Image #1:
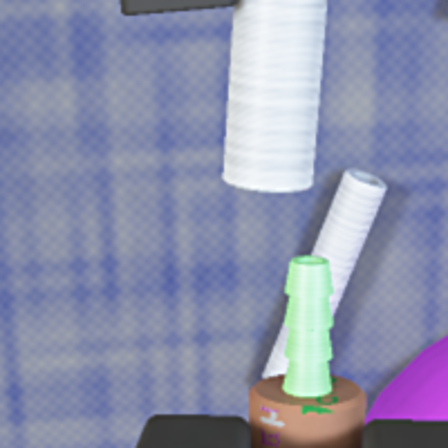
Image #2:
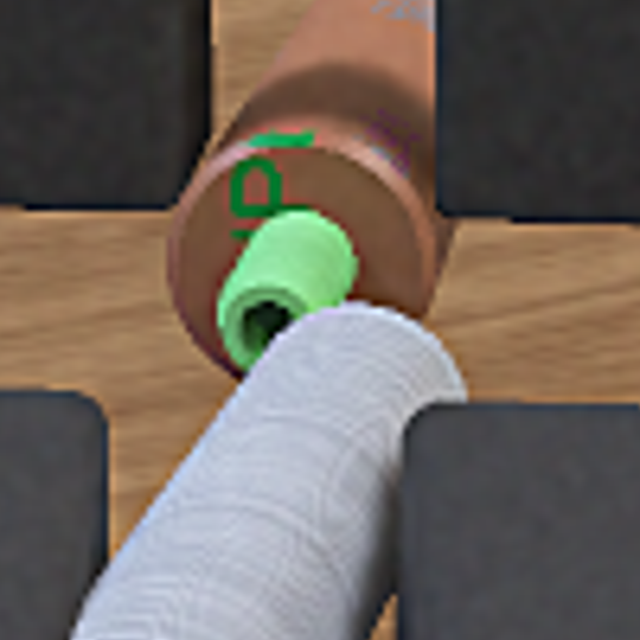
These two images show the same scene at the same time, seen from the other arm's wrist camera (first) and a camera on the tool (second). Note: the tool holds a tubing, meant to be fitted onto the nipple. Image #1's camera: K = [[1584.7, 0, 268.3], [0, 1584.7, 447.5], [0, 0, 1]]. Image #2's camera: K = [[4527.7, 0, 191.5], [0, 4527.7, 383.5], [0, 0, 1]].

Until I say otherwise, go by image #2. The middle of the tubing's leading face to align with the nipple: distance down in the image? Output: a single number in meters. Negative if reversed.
-0.0016
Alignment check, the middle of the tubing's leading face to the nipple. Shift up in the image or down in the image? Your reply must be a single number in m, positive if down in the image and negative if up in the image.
-0.0016
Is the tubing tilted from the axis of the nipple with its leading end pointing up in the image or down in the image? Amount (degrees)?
1 degree up
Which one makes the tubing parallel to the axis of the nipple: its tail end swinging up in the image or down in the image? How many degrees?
1 degree up
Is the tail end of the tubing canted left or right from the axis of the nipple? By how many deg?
3 degrees left
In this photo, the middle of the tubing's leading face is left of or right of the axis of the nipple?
Right
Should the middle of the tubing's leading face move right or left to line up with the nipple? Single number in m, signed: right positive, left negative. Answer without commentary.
-0.0043
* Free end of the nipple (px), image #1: (310, 260)
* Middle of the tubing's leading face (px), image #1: (267, 183)
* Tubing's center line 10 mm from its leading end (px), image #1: (275, 79)
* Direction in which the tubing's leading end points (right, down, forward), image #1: [-0.07, 0.94, 0.35]
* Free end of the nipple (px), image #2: (267, 330)
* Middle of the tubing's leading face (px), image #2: (358, 411)
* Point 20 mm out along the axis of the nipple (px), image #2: (210, 445)
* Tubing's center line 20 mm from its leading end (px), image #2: (276, 546)
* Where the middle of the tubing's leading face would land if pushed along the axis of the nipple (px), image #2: (373, 371)
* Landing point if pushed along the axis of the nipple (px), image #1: (266, 255)
